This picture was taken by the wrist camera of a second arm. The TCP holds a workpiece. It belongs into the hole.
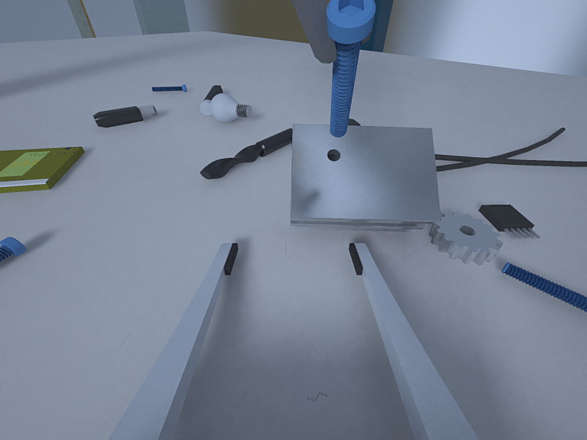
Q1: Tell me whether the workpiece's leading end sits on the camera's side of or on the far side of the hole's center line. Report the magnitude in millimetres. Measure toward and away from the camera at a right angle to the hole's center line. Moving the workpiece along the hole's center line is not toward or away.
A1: Camera's side, 9 mm
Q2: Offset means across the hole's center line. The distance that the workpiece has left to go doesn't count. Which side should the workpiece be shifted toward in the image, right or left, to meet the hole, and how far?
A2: Right, 2 mm
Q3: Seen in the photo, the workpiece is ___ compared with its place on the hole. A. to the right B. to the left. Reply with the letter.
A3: B
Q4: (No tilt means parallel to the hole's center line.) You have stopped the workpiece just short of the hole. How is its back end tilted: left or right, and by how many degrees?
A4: Left, 7°
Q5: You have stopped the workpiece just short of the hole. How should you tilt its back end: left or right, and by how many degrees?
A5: Right, 7°
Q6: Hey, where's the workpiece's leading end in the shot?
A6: [338, 130]
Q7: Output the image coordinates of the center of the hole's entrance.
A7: [333, 155]
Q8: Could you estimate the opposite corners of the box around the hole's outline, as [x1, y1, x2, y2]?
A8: [327, 149, 340, 161]
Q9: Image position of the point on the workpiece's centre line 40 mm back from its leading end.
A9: [350, 15]
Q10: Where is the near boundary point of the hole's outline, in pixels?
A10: [331, 161]
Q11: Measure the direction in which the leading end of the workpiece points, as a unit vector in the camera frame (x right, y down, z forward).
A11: [0.11, 0.23, 0.97]
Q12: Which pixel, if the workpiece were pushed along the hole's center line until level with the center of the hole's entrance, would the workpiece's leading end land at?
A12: [324, 170]
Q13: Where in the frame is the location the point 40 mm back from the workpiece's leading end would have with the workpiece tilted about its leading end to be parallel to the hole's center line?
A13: [376, 17]
